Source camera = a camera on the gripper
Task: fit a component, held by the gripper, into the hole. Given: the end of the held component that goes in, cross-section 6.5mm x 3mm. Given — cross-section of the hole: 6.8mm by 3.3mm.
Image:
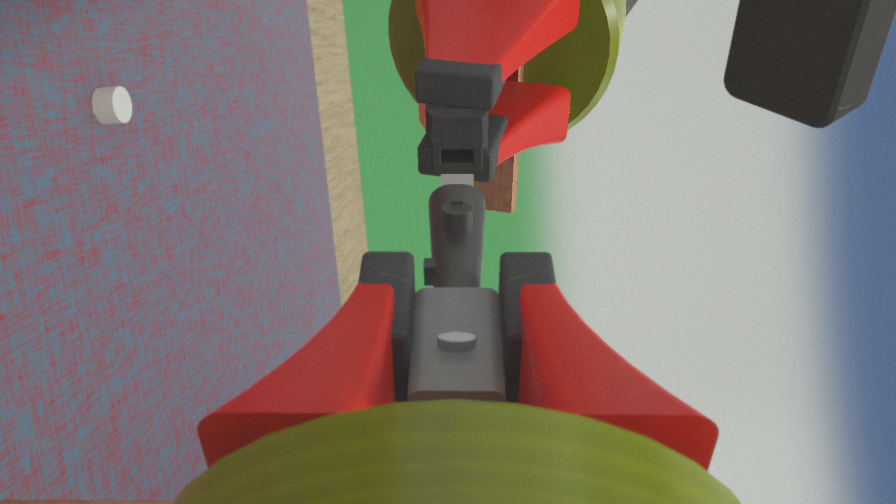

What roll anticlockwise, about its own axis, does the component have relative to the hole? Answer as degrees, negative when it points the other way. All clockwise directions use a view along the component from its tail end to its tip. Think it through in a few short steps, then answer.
Across its tip, its midline runs from [440, 179] to [473, 179]
Matched to the hole, that would run from [440, 179] to [473, 179]
So it's rolled about 0°
So: 0

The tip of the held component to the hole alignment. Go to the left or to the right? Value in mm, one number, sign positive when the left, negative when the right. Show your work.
Tip at [457, 179], hole at [457, 156]
Gap along the axis ≈ 9.3 mm
Pushed straight in, it lands at [457, 156]
Its miss has a component of 0.0 px to the left
Scale that way ≈ 4.73 px/mm
Offset = 0.0 / 4.73 = 0.0 mm
So: 0.0

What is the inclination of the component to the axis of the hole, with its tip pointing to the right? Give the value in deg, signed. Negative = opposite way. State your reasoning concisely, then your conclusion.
Tip at [457, 179]
50 mm back along its center line: [456, 355]
If it were straight, that would be at [456, 355]
The difference has a component of 0.0 px to the right
At about 6.7 px/mm, that's 0.0 / 6.7 = 0.0 mm
Its tail end leans asin(0.0 / 50) = 0° that way
So: 0

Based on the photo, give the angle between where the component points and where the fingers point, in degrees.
0 deg

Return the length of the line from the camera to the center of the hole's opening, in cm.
16.3 cm
